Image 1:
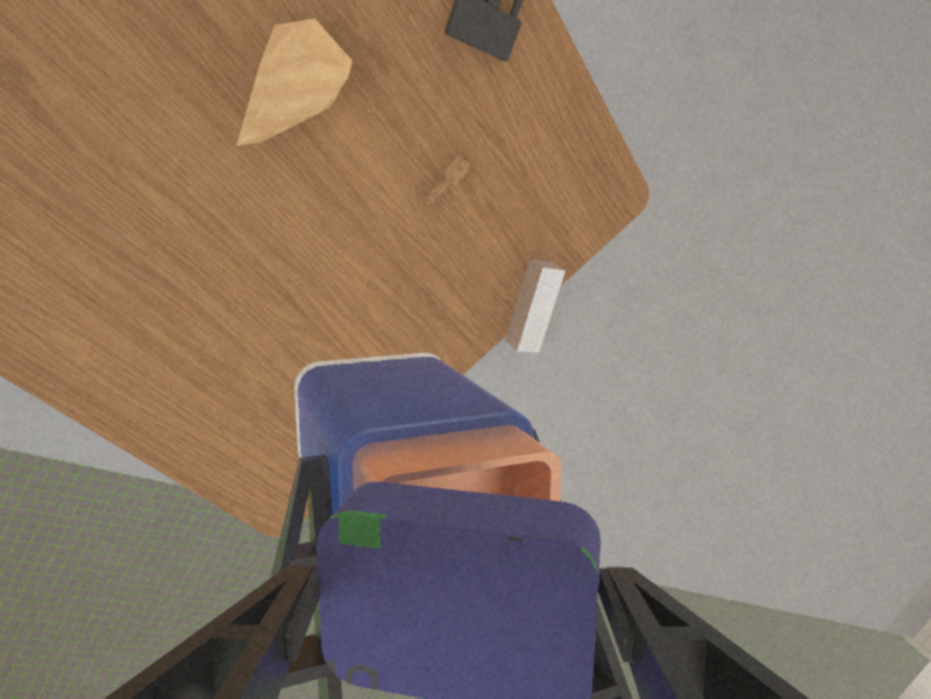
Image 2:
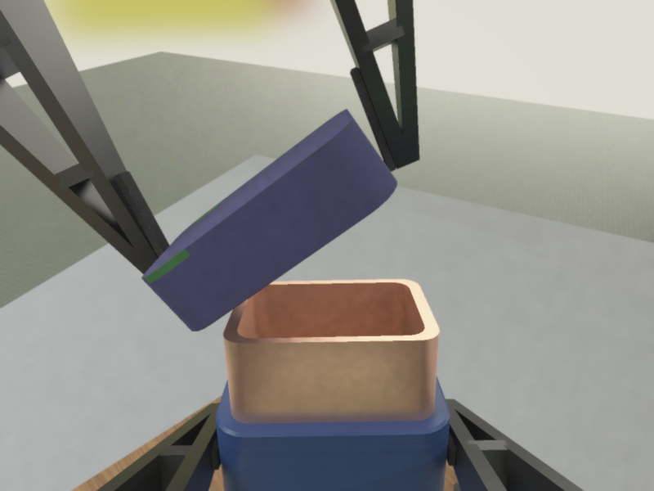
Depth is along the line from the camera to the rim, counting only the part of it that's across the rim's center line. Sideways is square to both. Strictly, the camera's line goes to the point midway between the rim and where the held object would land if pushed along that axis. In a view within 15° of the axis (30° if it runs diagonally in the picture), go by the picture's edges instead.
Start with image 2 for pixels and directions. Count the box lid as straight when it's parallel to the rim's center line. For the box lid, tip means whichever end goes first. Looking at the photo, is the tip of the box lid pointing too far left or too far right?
It's pointing too far right.
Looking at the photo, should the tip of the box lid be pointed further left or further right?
It should be pointed further left.
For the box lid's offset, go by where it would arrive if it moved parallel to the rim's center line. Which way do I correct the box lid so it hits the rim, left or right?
right
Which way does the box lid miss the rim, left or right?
left
